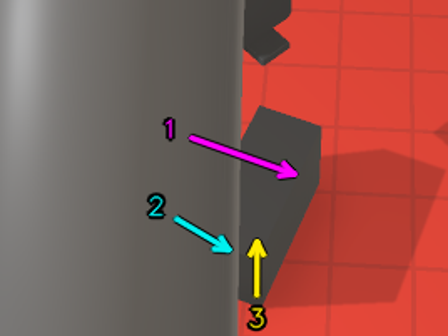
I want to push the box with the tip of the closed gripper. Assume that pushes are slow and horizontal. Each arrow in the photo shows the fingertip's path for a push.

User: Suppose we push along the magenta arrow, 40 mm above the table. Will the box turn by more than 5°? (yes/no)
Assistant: yes
